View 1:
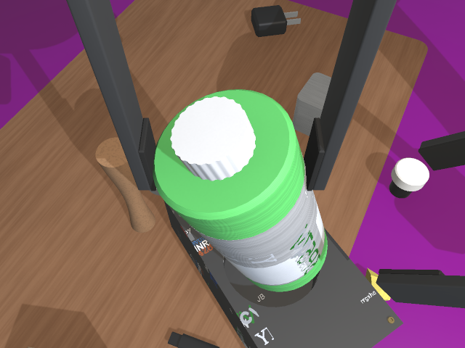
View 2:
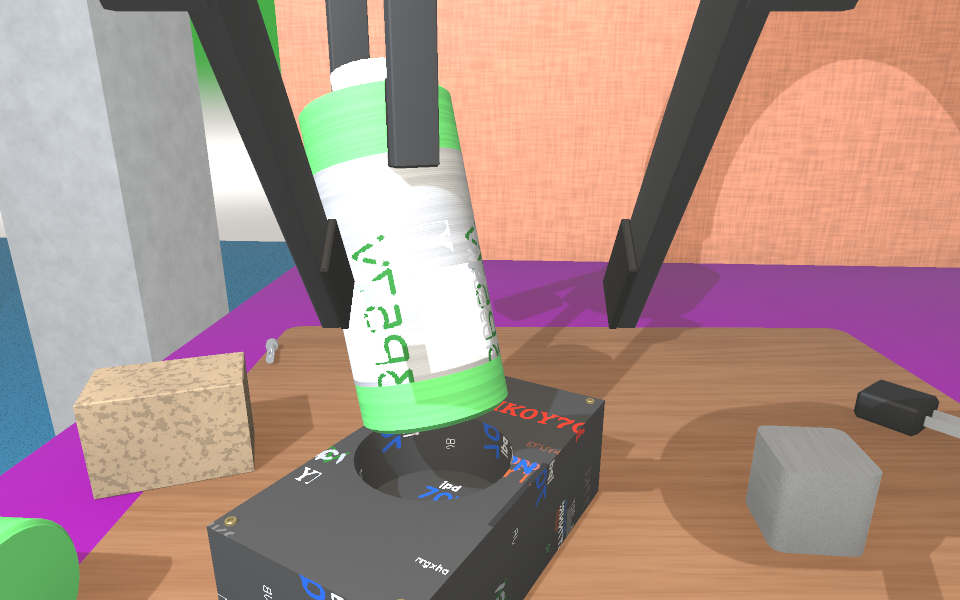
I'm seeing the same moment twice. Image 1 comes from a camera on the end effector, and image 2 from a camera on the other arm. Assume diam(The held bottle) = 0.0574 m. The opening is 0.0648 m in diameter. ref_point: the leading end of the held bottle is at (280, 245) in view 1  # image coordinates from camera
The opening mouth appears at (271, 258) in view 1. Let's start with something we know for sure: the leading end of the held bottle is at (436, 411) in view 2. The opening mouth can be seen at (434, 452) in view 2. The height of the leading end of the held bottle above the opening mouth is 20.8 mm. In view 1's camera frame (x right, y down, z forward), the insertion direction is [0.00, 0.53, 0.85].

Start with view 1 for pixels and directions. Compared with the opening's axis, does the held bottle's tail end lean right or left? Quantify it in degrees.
Left, 15 degrees
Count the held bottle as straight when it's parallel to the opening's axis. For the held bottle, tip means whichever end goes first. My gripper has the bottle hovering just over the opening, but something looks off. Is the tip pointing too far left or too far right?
Too far right.
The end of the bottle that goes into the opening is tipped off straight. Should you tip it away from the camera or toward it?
toward
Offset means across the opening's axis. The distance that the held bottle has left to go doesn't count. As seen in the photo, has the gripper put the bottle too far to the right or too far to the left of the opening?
It has put it too far to the right.
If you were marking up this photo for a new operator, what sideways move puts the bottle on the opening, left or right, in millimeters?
Left, 4 mm
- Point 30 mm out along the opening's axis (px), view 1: (275, 239)
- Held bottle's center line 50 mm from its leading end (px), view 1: (262, 216)
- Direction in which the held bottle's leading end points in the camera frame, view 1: [0.30, 0.45, 0.84]
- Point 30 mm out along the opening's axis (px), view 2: (432, 385)
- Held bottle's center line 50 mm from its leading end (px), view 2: (411, 286)
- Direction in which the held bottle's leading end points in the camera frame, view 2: [0.19, 0.98, 0.08]
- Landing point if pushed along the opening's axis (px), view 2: (438, 457)
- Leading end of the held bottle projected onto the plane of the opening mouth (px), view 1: (277, 258)
